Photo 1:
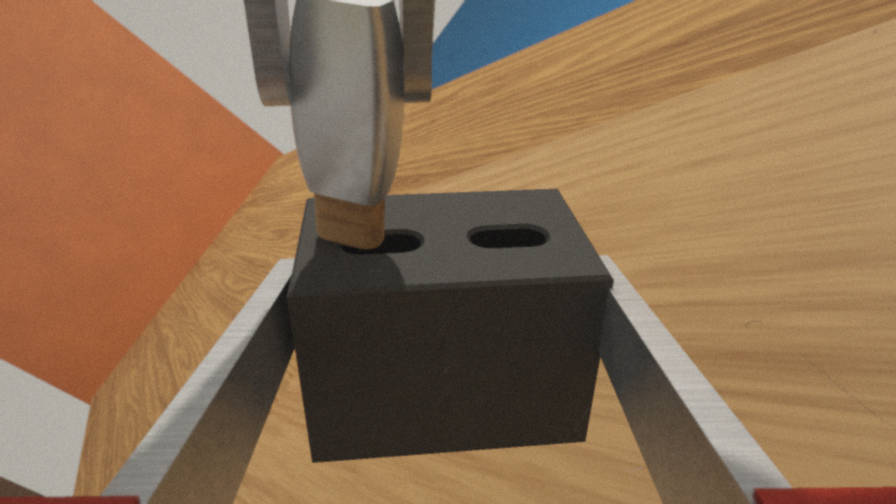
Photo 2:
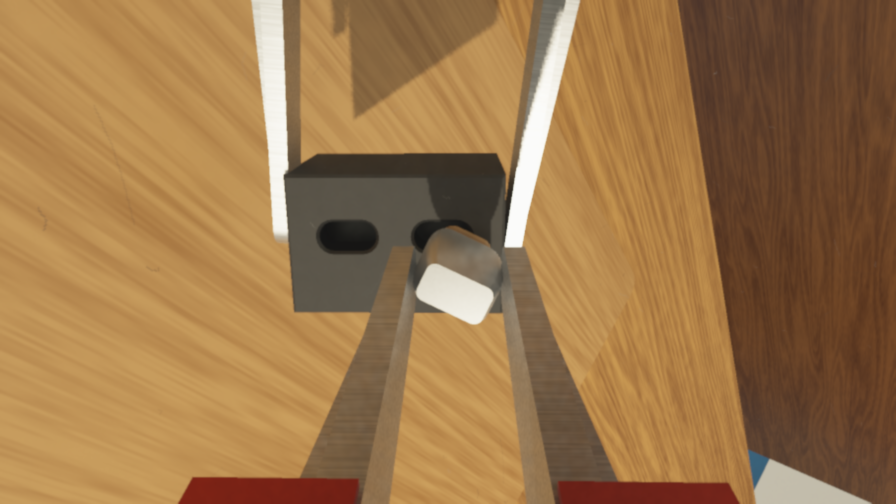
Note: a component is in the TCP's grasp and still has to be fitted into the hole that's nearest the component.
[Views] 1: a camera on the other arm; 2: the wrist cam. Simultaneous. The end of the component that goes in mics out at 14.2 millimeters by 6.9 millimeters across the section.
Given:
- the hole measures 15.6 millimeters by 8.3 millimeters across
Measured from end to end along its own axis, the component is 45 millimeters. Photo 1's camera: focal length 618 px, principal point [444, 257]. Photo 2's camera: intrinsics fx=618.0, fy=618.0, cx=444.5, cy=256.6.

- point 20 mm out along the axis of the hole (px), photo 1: [376, 146]
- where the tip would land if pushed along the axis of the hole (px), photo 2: [465, 242]
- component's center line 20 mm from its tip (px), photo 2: [461, 262]

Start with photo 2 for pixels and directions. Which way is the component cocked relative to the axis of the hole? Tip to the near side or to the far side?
far side

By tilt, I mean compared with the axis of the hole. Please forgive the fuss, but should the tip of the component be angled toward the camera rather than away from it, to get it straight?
Yes

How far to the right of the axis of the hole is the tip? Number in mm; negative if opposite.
+6.3

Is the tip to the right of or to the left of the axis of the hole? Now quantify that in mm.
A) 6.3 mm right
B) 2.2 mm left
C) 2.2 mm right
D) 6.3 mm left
A
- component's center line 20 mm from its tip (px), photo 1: [348, 143]
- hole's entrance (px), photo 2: [442, 237]
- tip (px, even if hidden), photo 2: [465, 243]
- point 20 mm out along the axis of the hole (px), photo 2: [440, 259]

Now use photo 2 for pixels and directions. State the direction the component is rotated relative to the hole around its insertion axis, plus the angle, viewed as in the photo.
clockwise, 25°

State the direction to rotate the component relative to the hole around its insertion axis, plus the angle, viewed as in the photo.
counterclockwise, 25°
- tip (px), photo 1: [350, 236]
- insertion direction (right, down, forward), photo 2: [0.02, -0.29, 0.96]
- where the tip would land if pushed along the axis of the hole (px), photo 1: [350, 238]
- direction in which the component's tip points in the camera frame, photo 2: [0.08, -0.24, 0.97]
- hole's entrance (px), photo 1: [381, 241]

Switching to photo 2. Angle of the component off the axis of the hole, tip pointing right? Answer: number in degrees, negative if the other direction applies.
+3

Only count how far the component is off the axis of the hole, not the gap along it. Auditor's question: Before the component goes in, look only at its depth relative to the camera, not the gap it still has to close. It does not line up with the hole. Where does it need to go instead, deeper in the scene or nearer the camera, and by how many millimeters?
Nearer the camera, 1.4 mm

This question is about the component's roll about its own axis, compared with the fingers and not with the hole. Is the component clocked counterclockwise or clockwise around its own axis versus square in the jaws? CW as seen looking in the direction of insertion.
clockwise
